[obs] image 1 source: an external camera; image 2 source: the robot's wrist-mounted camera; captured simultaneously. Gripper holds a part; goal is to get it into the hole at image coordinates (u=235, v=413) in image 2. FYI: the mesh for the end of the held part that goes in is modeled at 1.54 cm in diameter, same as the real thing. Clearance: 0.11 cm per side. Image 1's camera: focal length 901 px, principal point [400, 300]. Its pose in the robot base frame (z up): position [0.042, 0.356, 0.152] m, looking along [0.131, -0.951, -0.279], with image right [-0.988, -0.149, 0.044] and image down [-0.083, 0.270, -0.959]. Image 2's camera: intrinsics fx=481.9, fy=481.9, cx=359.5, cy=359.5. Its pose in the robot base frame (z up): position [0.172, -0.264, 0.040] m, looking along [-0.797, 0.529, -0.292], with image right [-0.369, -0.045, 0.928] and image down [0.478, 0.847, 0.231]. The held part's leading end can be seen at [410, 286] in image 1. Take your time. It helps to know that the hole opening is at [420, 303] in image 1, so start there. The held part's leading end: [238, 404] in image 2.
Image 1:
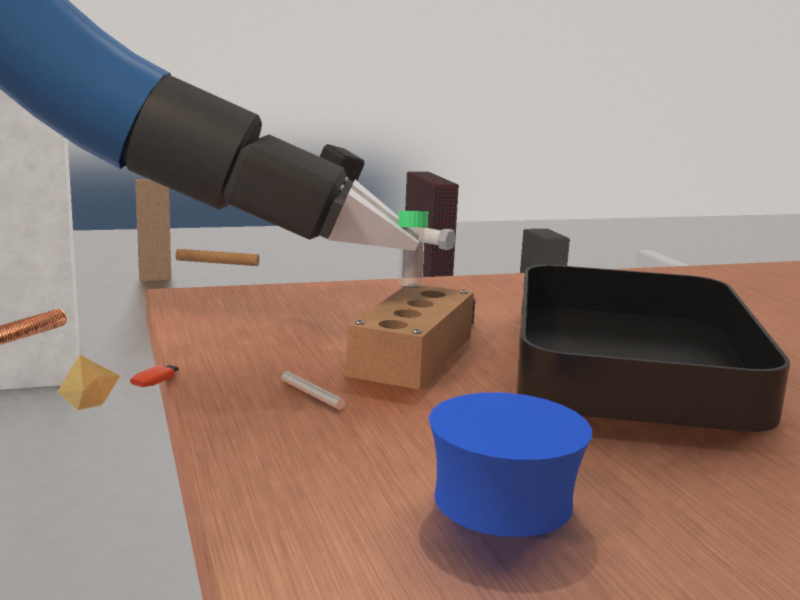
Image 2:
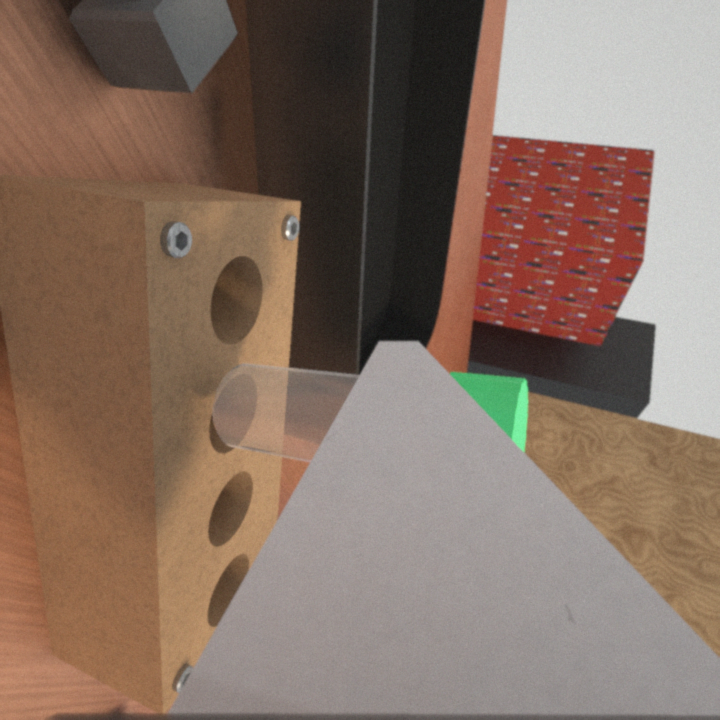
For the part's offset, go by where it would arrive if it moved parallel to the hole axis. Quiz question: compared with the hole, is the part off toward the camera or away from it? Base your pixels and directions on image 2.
Toward it
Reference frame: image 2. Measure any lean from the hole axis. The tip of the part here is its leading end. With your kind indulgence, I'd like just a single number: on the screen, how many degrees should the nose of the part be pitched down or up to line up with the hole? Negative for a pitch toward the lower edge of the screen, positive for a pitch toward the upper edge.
+7°
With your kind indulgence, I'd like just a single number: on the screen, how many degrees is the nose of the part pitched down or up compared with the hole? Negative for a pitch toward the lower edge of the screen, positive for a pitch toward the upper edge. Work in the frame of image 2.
-7°
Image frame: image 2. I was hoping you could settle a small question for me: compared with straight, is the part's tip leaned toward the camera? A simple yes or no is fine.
No
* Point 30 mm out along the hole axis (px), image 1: [422, 258]
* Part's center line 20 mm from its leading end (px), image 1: [411, 256]
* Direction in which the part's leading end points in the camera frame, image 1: [-0.04, 1.00, 0.09]
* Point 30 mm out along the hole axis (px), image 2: [365, 453]
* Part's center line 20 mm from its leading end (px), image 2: [334, 418]
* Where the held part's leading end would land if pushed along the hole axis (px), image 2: [204, 394]
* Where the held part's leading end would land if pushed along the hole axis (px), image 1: [410, 298]
